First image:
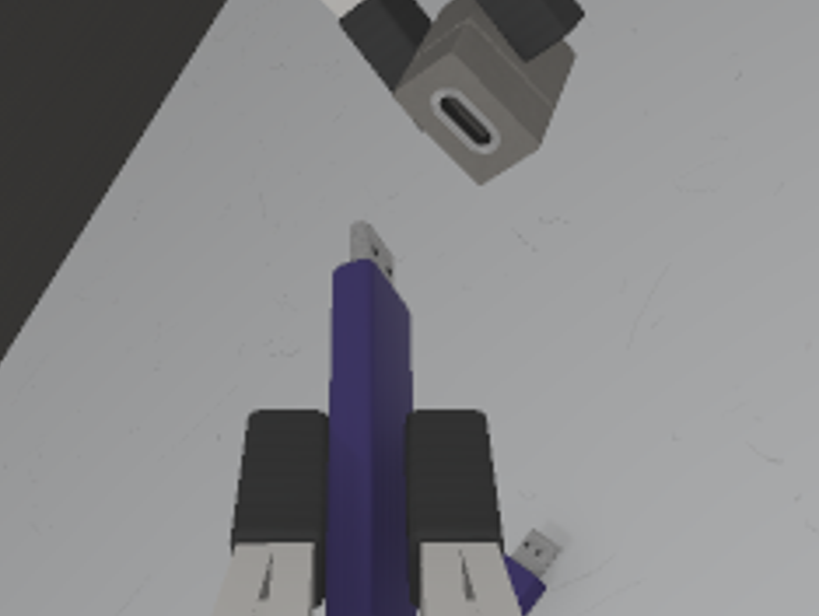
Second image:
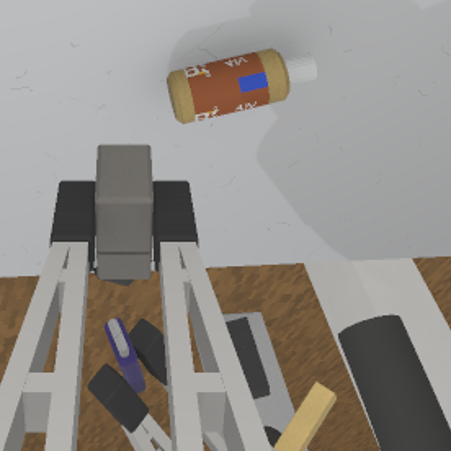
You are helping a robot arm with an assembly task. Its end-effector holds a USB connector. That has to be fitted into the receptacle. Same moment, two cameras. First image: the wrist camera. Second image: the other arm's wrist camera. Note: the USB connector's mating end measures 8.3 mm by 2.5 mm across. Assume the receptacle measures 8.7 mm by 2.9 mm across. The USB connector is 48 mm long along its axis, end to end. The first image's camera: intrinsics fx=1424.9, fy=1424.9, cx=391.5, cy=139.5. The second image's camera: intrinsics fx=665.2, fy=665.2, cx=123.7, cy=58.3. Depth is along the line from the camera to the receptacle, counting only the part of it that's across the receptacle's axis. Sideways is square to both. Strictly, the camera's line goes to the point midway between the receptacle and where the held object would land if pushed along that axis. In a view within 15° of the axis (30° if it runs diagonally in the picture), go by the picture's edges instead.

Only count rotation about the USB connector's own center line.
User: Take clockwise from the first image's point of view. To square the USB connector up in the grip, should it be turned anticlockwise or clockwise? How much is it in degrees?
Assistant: Clockwise, 25 degrees

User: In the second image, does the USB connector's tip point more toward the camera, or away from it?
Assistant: Toward

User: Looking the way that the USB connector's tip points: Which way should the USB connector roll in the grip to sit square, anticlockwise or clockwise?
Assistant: Clockwise
